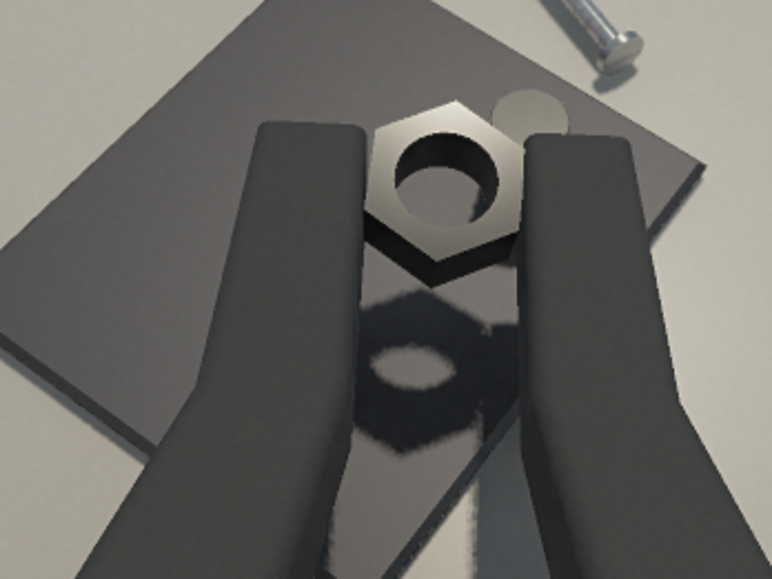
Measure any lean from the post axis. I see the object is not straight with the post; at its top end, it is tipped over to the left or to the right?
It is tipped to the right.
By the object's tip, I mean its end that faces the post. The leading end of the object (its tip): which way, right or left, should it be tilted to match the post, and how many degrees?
Right, 3°
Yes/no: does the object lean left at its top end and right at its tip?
no
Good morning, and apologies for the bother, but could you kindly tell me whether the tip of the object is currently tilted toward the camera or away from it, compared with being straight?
Away
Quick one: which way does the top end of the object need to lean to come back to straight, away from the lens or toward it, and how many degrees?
Away from the lens, 8°
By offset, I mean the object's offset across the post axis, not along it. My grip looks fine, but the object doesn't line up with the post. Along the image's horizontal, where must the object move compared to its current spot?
To the right of it.
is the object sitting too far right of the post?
no
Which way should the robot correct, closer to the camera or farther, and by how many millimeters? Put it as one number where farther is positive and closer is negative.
+12.5 mm
